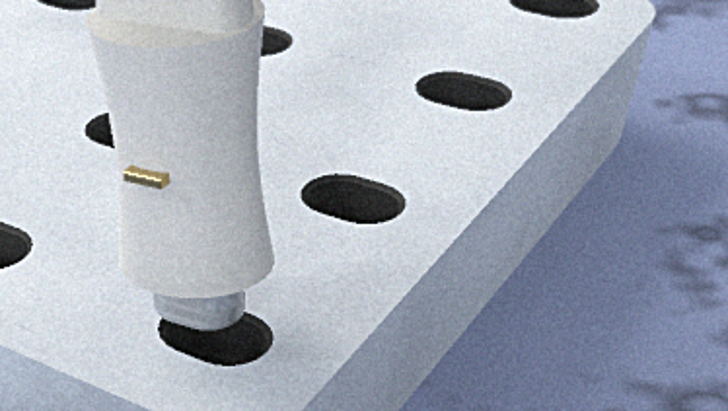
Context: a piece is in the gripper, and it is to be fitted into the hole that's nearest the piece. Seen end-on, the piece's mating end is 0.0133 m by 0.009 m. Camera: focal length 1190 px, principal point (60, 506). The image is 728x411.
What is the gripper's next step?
Swing the piece's back end 4° right and 4° closer to the camera, pivoting on its leading end. Shift the piece 2.2 mm right. Then push it straight in.
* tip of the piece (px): (199, 309)
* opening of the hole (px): (215, 332)
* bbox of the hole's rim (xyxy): [163, 304, 267, 362]
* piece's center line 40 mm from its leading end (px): (174, 19)
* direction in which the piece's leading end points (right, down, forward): [0.15, 0.73, 0.66]
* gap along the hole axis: 3.8 mm
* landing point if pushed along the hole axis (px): (199, 330)
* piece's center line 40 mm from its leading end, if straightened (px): (200, 26)
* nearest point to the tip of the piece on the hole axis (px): (215, 310)
